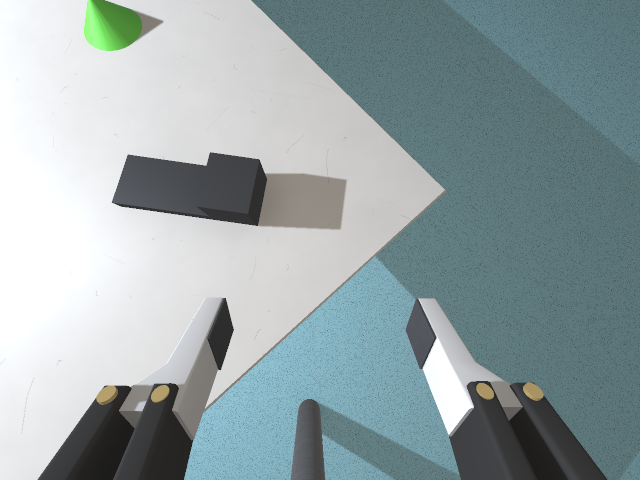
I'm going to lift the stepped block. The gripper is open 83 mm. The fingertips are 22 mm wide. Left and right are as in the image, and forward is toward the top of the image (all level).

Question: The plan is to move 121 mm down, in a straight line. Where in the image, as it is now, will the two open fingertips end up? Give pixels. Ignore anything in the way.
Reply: (271, 303) and (360, 303)

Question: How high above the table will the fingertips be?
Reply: -7 mm

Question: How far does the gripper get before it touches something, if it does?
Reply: About 106 mm
